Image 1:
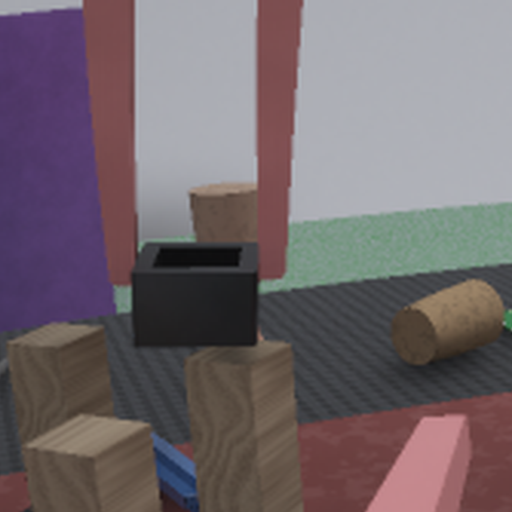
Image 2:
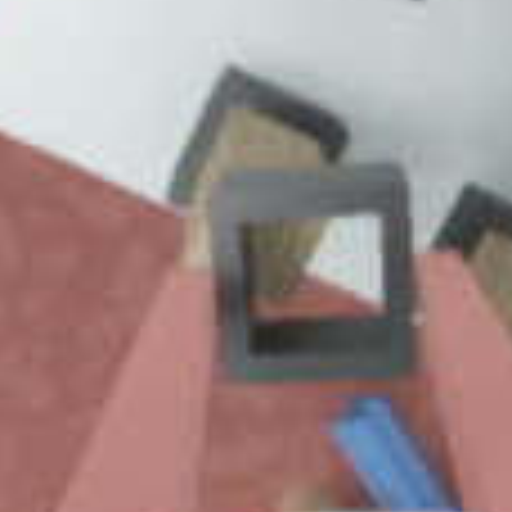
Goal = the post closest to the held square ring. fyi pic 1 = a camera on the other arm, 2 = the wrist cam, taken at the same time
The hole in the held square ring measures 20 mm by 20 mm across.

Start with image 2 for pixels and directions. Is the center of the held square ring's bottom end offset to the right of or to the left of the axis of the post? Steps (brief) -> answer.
Leading end at (316, 255), post at (257, 237)
Gap along the axis ≈ 5.8 mm
Pushed straight on, it lands at (315, 244)
Its miss has a component of 56.8 px to the right
Scale that way ≈ 6.2 px/mm
Offset = 56.8 / 6.2 = 9.2 mm
Final answer: Right
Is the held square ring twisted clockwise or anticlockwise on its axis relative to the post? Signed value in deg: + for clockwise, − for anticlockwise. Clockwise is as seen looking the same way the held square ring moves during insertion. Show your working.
Across its leading end, its midline runs from (225, 260) to (408, 250)
Matched to the post, that would run from (234, 214) to (397, 295)
So it's rolled about 30° anticlockwise
Final answer: -30
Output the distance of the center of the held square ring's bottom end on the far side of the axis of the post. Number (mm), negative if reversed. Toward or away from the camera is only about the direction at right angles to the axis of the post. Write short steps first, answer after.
Image 2: leading end at (316, 255), post at (257, 237)
Image 1: leading end at (198, 328), post at (237, 351)
Let g be the gap along the axis, d the offset away from image 2's camera, and s the offset to the right in image 2
s ≈ 9.1 mm
In image 2 it looks 2.9 mm out along the axis: 0.28 g + 0.96 d - 0.08 s = 2.9
In image 1 it looks 6.3 mm out along the axis: 0.96 g + 0.28 d + 0.01 s = 6.3
Solving: g = 5.9 mm, d = 2.1 mm
Final answer: 2.1
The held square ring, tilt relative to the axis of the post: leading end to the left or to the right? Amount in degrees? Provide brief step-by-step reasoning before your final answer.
Leading end at (316, 255)
10 mm back along its center line: (315, 272)
If it were straight, that would be at (320, 275)
The difference has a component of 4.7 px to the left
At about 6.71 px/mm, that's 4.7 / 6.71 = 0.7 mm
Its back end leans asin(0.7 / 10) = 4° that way, so its leading end points to the right
Final answer: 4 degrees right
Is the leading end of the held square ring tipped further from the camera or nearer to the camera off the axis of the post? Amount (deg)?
2 degrees further
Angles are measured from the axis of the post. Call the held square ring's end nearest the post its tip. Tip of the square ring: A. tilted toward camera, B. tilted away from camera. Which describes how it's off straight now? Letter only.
B
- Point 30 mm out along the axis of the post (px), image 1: (229, 227)
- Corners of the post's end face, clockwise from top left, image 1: (183, 359), (226, 337), (291, 343), (250, 366)
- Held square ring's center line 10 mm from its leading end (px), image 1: (198, 287)
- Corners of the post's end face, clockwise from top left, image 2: (229, 160), (336, 210), (284, 311), (179, 263)
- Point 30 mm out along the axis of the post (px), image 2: (257, 298)
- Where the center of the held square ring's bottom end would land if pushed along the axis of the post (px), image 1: (200, 351)
